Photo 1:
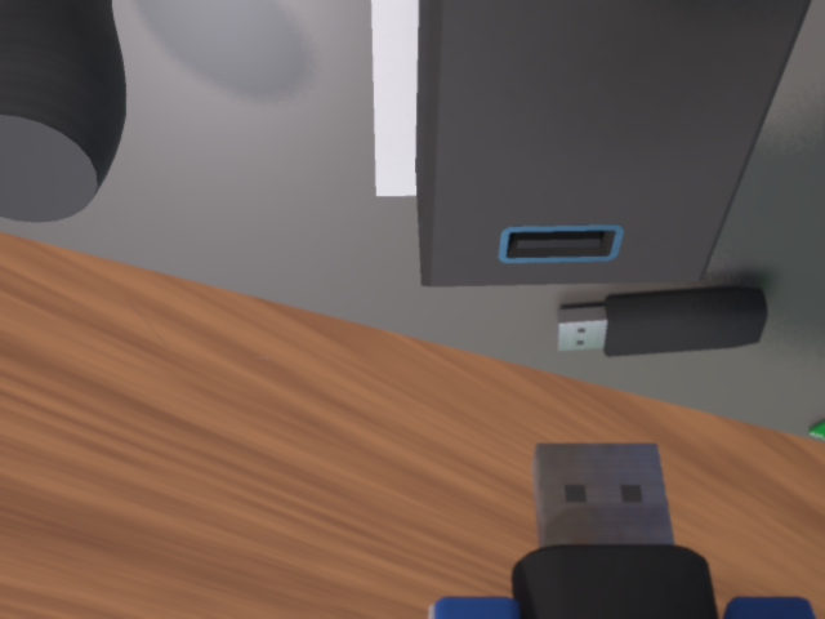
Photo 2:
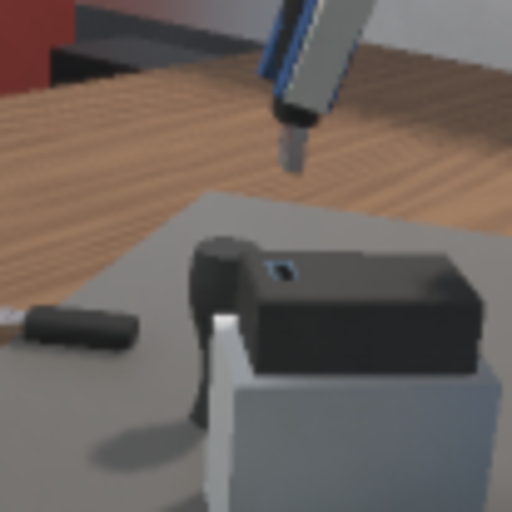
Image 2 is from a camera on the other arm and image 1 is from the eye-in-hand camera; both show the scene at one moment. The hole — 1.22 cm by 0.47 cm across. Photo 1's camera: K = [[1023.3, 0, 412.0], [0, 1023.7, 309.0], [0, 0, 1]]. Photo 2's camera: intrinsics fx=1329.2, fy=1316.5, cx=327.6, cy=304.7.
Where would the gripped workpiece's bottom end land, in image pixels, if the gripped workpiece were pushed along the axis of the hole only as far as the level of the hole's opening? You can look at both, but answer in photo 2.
[282, 271]
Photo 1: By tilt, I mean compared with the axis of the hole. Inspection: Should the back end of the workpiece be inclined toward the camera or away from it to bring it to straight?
The back end should be inclined 3° away from the camera.
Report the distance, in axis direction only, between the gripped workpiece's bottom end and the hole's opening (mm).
27 mm
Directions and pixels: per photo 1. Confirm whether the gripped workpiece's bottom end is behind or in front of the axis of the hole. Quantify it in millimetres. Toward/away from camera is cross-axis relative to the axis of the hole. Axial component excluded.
0 mm
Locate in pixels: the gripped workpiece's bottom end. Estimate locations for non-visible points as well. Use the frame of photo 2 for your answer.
[290, 167]
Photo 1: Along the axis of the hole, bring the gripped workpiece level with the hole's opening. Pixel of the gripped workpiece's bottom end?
[560, 243]
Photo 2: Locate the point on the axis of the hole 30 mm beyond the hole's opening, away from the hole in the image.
[290, 156]
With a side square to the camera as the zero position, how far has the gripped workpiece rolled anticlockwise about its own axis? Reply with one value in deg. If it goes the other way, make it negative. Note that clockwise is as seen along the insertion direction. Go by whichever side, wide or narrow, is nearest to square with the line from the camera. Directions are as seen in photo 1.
-12
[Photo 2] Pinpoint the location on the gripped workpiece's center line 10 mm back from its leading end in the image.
[294, 127]
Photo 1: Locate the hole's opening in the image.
[560, 244]
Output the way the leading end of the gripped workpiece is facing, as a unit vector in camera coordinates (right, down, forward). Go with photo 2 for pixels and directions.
[-0.11, 0.94, 0.33]
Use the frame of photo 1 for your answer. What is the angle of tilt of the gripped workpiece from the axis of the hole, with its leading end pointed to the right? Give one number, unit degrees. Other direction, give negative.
+1
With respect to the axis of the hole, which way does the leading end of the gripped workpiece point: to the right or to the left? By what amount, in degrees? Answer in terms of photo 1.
Right, 1 degree
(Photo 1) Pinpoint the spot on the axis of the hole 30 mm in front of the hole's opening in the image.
[597, 479]
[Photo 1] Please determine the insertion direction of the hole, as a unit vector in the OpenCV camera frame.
[-0.04, -0.81, 0.59]
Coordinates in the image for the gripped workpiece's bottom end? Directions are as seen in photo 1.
[593, 453]
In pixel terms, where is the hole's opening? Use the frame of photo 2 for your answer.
[282, 271]
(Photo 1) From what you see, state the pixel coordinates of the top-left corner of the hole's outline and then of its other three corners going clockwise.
[509, 231], [616, 229], [609, 256], [505, 258]
